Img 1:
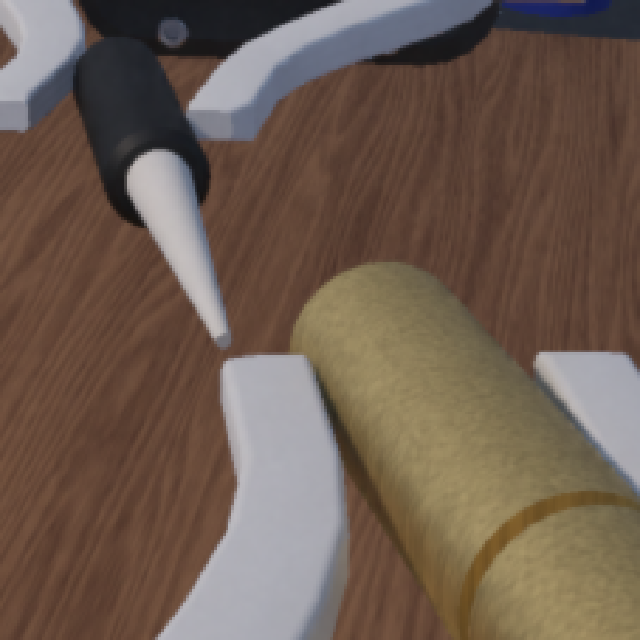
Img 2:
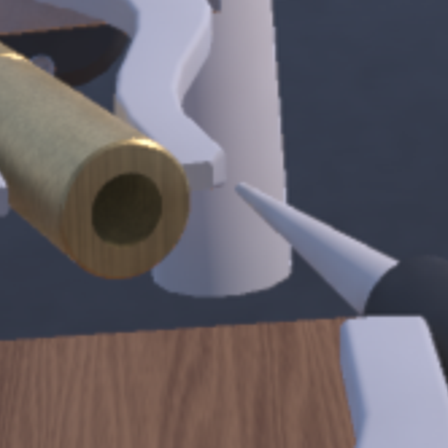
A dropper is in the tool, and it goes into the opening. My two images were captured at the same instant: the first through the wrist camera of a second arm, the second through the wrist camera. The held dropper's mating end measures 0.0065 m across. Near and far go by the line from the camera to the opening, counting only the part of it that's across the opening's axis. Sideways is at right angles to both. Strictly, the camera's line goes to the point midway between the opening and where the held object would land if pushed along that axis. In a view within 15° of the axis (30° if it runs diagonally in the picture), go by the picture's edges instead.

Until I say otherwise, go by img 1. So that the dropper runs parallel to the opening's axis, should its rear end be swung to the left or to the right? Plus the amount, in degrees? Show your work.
Leading end at (223, 340)
50 mm back along its center line: (143, 144)
If it were straight, that would be at (112, 151)
The difference has a component of 30.5 px to the right
At about 9.38 px/mm, that's 30.5 / 9.38 = 3.3 mm
Its rear end leans asin(3.3 / 50) = 4° that way, so its leading end points to the left
Answer: Left, 4°
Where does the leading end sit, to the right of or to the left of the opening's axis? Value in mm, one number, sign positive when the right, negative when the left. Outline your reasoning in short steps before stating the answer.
Leading end at (223, 340), opening at (377, 347)
Gap along the axis ≈ 1.9 mm
Pushed straight in, it lands at (229, 350)
Its miss has a component of 148.3 px to the left
Scale that way ≈ 12.13 px/mm
Offset = 148.3 / 12.13 = 12.2 mm
Answer: -12.2
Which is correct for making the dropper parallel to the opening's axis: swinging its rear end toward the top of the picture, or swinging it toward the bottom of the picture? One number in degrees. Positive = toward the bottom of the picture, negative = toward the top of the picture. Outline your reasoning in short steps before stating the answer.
Leading end at (223, 340)
50 mm back along its center line: (143, 144)
If it were straight, that would be at (112, 151)
The difference has a component of 5.9 px toward the top of the picture
At about 9.16 px/mm, that's 5.9 / 9.16 = 0.6 mm
Its rear end leans asin(0.6 / 50) = 1° that way, so its leading end points toward the bottom of the picture
Answer: +1
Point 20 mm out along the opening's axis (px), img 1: (309, 259)
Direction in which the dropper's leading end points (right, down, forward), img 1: [0.08, 0.19, -0.98]
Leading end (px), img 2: (241, 188)
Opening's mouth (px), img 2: (127, 210)
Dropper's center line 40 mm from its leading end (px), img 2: (422, 319)
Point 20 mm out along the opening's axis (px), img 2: (210, 272)
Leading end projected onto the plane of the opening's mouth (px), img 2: (233, 183)
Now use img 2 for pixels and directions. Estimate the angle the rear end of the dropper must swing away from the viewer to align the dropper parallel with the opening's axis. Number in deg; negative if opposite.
+3
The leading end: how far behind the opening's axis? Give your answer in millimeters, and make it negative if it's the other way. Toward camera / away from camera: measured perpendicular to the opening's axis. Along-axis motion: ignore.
+8.9
